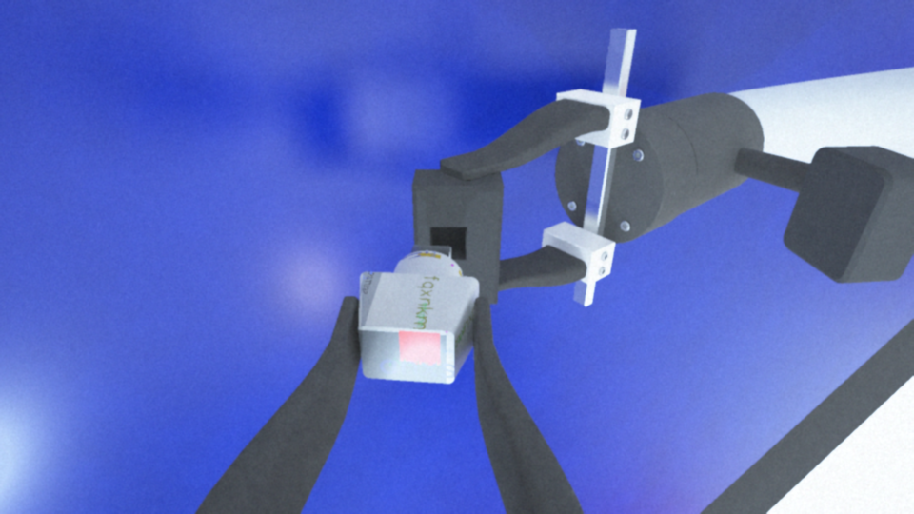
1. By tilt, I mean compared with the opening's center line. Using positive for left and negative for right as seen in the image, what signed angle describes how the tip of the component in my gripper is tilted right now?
-5.1°
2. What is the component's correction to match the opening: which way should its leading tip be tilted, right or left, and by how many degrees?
Left, 5.1 degrees
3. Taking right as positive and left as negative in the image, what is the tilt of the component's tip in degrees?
5.1°
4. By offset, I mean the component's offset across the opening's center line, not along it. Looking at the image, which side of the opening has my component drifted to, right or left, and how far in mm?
Left, 5 mm
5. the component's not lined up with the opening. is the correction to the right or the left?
to the right
